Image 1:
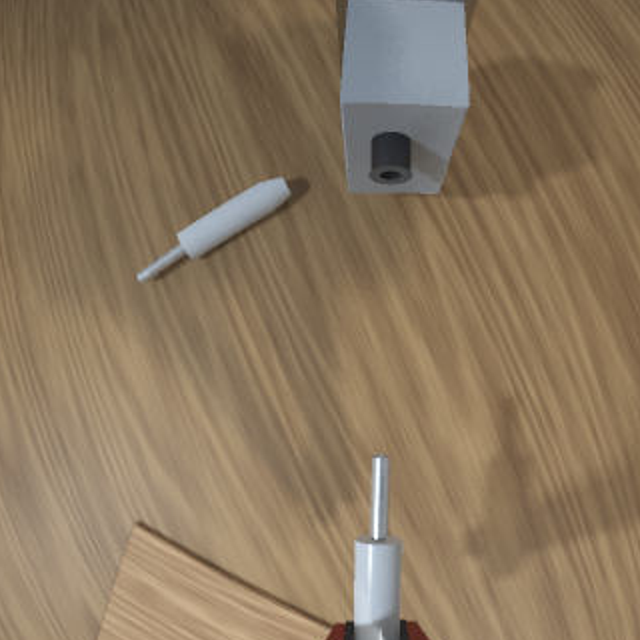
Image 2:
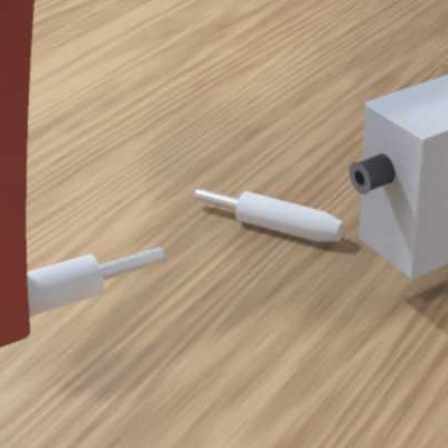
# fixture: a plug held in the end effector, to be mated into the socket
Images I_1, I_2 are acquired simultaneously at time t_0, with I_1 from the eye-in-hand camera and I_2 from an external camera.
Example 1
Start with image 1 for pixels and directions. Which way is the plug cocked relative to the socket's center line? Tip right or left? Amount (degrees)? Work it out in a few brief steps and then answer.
Tip at (381, 454)
30 mm back along its center line: (377, 593)
If it were straight, that would be at (384, 591)
The difference has a component of 6.4 px left
At about 4.58 px/mm, that's 6.4 / 4.58 = 1.4 mm
Its back end leans asin(1.4 / 30) = 3° that way, so its tip points right
Answer: right, 3°
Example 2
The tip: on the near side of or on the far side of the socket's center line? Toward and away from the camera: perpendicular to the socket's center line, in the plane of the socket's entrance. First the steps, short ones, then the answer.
Image 1: tip at (381, 454), socket at (390, 175)
Image 2: tip at (163, 254), socket at (359, 178)
Let g be the gap along the axis, d the offset away from image 1's camera, and s the offset to the right in image 1
s ≈ -1.7 mm
In image 1 it looks 55.0 mm out along the axis: 0.9 g + 0.44 d = 55.0
In image 2 it looks 0.4 mm across the axis (down is positive): 0.8 d + 0.61 s = 0.4
Solving: g = 60.2 mm, d = 1.8 mm
Answer: far side
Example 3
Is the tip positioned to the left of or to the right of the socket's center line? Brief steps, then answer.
Tip at (381, 454), socket at (390, 175)
Gap along the axis ≈ 60.5 mm
Pushed straight in, it lands at (382, 178)
Its miss has a component of 7.7 px left
Scale that way ≈ 4.64 px/mm
Offset = 7.7 / 4.64 = 1.7 mm
Answer: left
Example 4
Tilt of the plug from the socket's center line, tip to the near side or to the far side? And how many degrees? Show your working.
Tip at (381, 454)
30 mm back along its center line: (377, 593)
If it were straight, that would be at (384, 591)
The difference has a component of 2.4 px to the near side
At about 1.66 px/mm, that's 2.4 / 1.66 = 1.4 mm
Its back end leans asin(1.4 / 30) = 3° that way, so its tip points to the far side
Answer: far side, 3°
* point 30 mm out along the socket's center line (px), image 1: (389, 307)
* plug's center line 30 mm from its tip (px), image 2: (47, 289)
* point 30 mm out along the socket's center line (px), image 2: (268, 212)
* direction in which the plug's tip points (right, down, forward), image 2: [0.85, -0.25, 0.47]
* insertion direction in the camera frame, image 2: [0.82, -0.32, 0.47]
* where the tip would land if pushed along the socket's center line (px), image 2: (355, 181)
